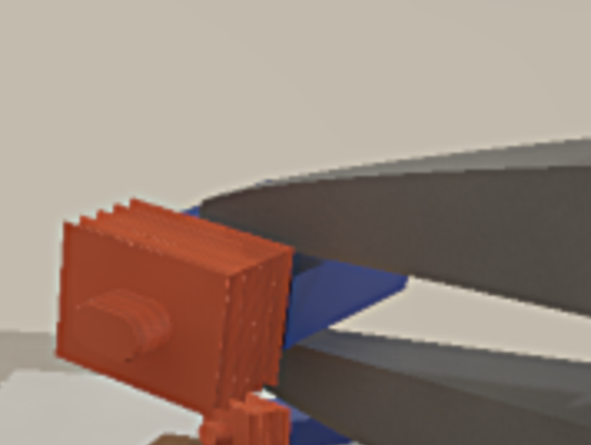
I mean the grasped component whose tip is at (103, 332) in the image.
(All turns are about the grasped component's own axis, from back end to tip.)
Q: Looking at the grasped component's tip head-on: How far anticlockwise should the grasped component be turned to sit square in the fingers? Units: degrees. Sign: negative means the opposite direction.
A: 9
